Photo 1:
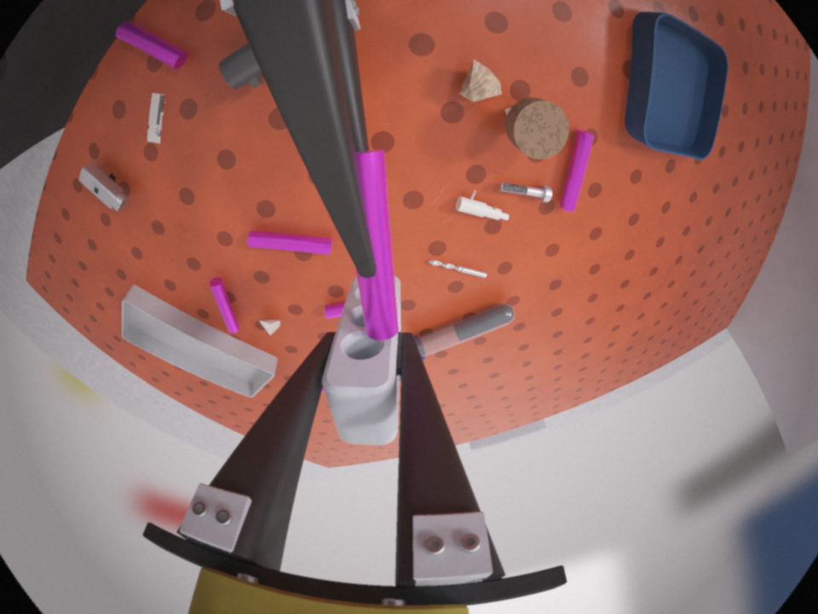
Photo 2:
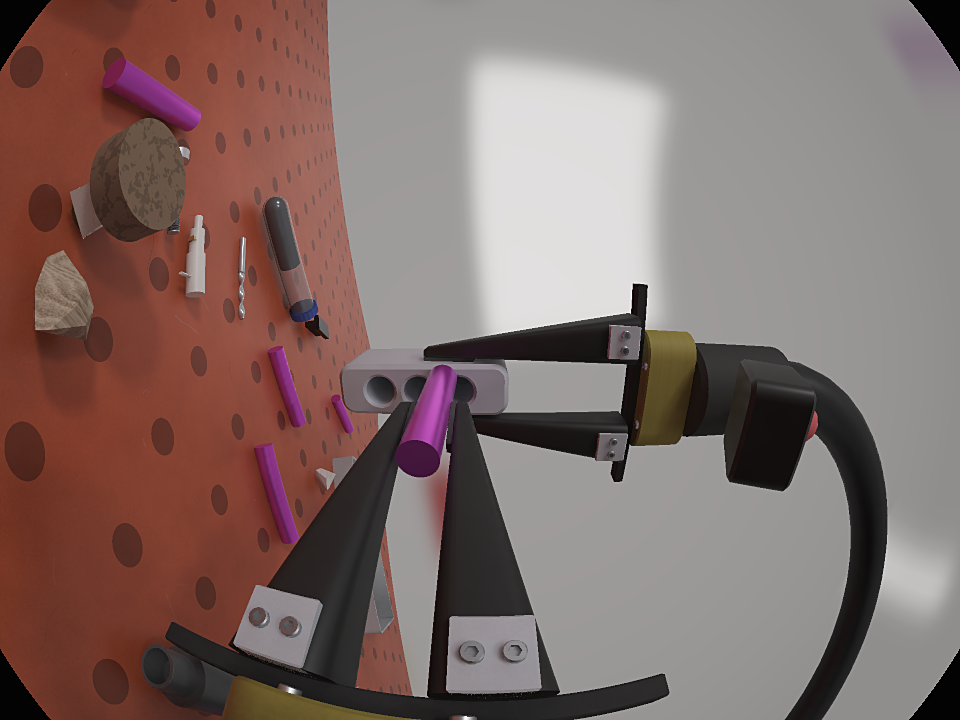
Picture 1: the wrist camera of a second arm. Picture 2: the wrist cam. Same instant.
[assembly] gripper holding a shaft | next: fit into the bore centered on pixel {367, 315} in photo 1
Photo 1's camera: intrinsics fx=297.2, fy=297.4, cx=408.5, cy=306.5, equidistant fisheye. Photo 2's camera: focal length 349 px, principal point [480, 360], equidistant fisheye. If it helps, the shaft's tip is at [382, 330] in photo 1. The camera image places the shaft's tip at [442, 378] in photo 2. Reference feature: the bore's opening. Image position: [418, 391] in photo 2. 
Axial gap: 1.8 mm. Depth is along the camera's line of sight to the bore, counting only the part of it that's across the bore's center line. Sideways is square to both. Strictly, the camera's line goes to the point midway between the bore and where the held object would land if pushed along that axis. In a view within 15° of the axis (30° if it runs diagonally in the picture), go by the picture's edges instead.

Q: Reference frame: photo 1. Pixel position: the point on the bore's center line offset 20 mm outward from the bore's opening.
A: [364, 279]

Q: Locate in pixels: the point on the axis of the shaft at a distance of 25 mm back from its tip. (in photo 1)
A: [376, 281]

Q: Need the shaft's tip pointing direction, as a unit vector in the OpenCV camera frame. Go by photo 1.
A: [0.05, 0.83, 0.55]

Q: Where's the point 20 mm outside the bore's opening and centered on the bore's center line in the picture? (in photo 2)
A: [411, 405]

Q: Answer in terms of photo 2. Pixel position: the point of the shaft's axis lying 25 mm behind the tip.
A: [436, 397]

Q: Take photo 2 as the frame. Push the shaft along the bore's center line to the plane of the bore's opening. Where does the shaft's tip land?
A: [443, 377]

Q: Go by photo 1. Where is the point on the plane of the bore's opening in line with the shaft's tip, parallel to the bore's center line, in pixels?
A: [382, 333]

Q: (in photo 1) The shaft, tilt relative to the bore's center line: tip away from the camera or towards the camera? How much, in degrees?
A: 1° towards

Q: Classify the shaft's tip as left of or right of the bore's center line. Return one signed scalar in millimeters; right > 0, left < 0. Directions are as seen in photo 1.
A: 6.4

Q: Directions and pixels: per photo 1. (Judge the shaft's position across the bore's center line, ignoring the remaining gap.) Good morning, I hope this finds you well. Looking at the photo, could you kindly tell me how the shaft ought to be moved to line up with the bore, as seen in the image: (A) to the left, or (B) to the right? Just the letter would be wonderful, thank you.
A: A

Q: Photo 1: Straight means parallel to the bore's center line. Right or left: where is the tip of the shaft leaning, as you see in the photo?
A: right

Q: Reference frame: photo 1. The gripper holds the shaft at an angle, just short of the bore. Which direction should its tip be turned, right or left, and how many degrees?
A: Left, 3 degrees

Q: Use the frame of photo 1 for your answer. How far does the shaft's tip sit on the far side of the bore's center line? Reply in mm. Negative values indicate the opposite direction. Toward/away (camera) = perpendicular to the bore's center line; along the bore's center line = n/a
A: -15.1

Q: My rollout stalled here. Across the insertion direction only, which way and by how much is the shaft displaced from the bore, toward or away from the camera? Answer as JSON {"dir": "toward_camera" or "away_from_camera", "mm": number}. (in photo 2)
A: {"dir": "toward_camera", "mm": 13.6}

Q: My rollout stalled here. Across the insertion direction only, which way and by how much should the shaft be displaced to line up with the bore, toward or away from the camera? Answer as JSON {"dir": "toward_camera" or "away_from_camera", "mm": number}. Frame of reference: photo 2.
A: {"dir": "away_from_camera", "mm": 13.6}
